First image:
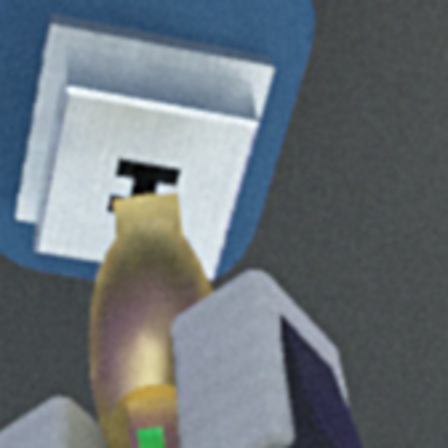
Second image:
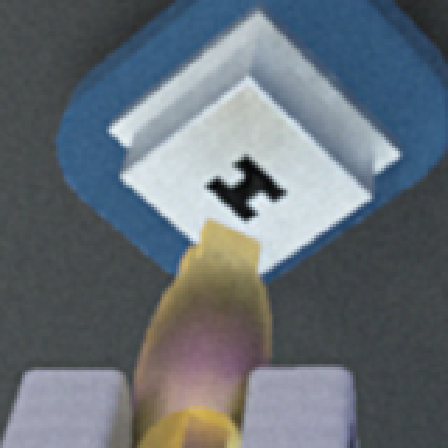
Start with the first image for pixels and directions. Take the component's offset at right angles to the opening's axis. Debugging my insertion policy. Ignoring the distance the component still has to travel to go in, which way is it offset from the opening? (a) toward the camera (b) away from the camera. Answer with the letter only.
a
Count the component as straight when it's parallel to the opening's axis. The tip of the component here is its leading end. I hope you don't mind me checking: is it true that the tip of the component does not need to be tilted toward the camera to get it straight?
Yes
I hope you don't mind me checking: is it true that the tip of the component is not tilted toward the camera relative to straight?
No
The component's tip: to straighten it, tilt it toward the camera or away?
Away, by 2°.
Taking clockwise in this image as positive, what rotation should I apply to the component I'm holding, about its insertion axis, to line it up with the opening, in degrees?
+20°
